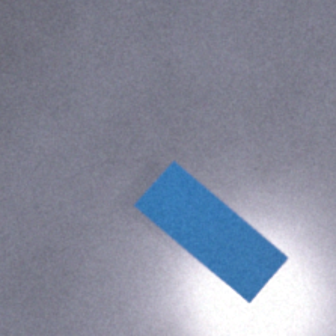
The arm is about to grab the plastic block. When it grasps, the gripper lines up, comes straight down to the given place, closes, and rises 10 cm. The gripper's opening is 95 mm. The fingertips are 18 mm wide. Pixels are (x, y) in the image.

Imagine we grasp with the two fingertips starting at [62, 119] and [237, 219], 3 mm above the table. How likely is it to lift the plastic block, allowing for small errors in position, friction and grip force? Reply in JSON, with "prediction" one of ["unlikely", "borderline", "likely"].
{"prediction": "unlikely"}
